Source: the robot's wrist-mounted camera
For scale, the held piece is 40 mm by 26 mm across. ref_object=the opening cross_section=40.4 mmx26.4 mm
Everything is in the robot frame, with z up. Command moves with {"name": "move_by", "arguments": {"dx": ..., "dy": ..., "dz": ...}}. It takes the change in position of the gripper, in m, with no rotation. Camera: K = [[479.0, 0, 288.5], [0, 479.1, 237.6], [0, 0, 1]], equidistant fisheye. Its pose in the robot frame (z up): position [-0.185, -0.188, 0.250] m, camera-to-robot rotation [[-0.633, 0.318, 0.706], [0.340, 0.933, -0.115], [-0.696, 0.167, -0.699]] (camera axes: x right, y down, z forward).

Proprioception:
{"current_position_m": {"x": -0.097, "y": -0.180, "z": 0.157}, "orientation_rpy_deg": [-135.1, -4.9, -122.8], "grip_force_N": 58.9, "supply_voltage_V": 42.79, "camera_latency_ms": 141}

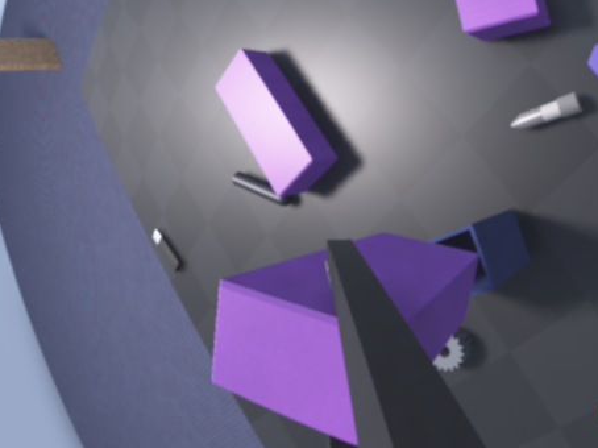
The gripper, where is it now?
{"x": -0.097, "y": -0.180, "z": 0.157}

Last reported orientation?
[-135.1, -4.9, -122.8]

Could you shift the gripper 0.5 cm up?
{"name": "move_by", "arguments": {"dx": 0.000, "dy": 0.000, "dz": 0.005}}
